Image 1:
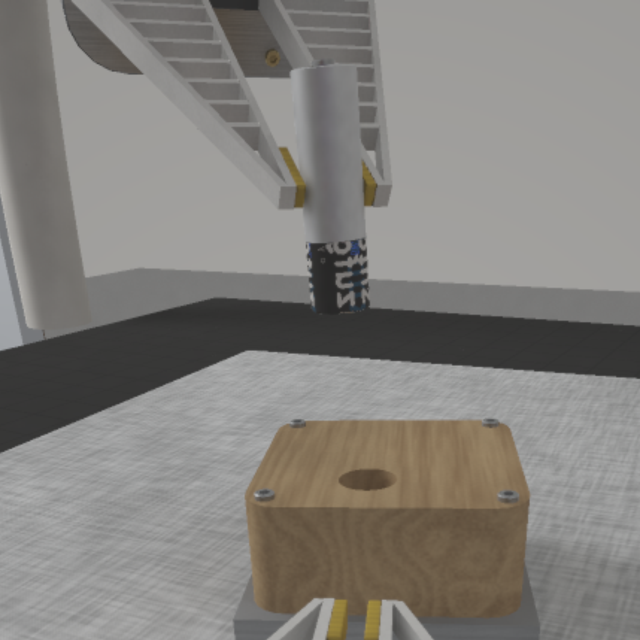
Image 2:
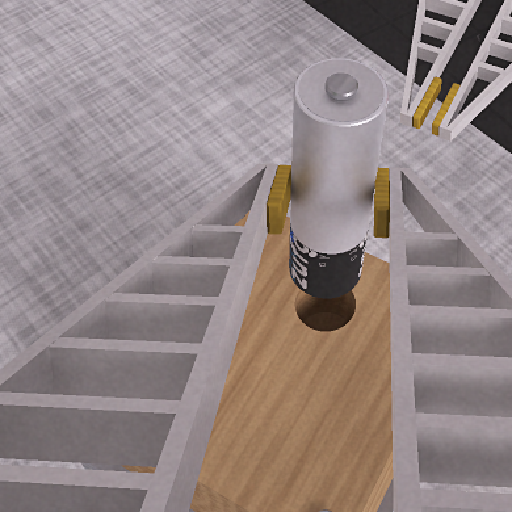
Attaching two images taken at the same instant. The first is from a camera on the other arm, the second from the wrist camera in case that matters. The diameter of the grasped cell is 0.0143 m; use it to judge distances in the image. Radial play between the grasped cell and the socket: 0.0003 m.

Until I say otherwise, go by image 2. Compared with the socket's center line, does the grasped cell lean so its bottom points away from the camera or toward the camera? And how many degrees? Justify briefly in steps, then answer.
If it were straight, the grasped cell would be seen about 32° from end-on
It's seen about 32° from end-on
Its top leans 32 - 32 = 0°
So: 0°

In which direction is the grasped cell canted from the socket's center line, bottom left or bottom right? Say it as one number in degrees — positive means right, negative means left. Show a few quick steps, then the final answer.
Bottom at (325, 267)
50 mm back along its center line: (341, 89)
If it were straight, that would be at (325, 88)
The difference has a component of 15.6 px right
At about 6.67 px/mm, that's 15.6 / 6.67 = 2.3 mm
Its top leans asin(2.3 / 50) = 3° that way, so its bottom points left
So: -3

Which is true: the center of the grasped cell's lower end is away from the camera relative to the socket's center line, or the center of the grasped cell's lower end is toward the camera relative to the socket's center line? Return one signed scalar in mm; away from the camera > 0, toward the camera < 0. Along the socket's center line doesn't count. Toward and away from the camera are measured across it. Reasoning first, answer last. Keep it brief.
Image 2: bottom at (325, 267), socket at (325, 303)
Image 1: bottom at (340, 308), socket at (367, 479)
Let g be the gap along the axis, d the offset away from image 2's camera, and s the offset to the right in image 2
s ≈ 0.0 mm
In image 2 it looks 7.0 mm out along the axis: 0.49 g + 0.87 d = 7.0
In image 1 it looks 41.5 mm out along the axis: 0.93 g - 0.33 d - 0.15 s = 41.5
Solving: g = 39.6 mm, d = -14.2 mm
So: -14.2
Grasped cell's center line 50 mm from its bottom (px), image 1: (323, 67)
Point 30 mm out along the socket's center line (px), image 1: (365, 359)
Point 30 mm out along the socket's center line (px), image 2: (325, 234)
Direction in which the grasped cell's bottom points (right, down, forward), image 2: [-0.04, 0.65, 0.76]
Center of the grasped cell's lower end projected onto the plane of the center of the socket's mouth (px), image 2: (325, 358)
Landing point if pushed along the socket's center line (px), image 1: (345, 462)
